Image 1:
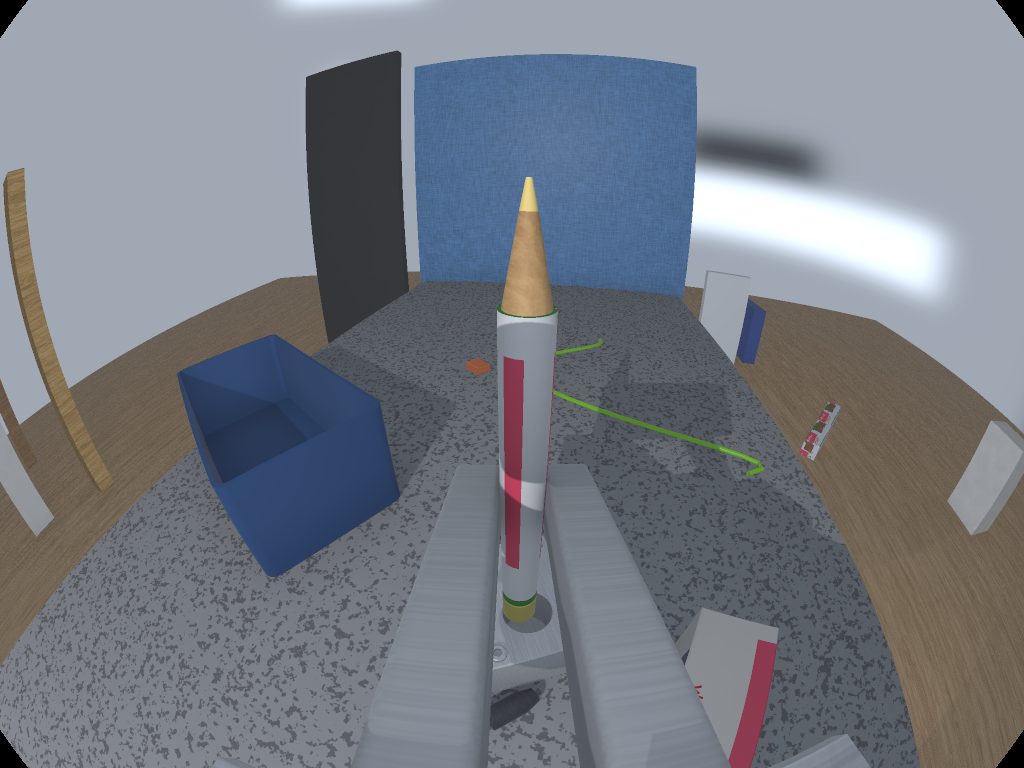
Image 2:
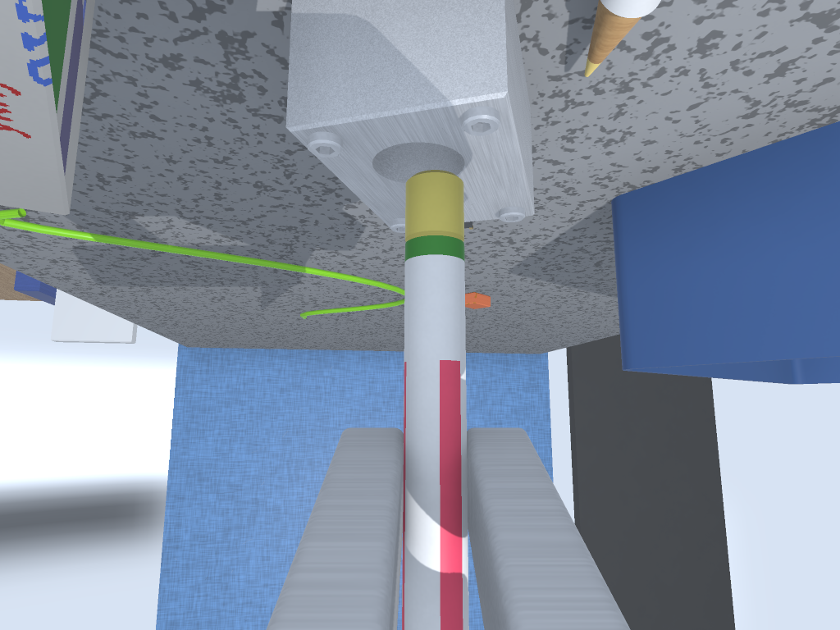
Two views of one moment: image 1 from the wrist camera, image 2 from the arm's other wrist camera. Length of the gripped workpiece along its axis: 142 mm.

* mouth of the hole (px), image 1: [527, 611]
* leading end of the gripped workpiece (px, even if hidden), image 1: [518, 610]
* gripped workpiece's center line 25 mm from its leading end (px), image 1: [520, 576]
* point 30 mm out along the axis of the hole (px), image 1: [529, 571]
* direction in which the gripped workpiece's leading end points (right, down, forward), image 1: [0.00, 0.88, 0.47]
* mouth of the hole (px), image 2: [418, 165]
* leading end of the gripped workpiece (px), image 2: [434, 180]
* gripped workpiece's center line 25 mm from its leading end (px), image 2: [434, 296]
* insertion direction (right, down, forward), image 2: [0.00, -0.98, 0.17]
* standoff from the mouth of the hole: 4.2 mm
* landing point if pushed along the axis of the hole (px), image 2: [434, 162]
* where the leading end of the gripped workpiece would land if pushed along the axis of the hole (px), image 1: [518, 614]

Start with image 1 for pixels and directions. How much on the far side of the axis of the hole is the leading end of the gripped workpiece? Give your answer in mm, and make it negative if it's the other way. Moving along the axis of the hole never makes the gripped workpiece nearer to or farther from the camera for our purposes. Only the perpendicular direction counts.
-1.6

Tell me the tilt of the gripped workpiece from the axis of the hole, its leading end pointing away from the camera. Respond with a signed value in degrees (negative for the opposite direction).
0
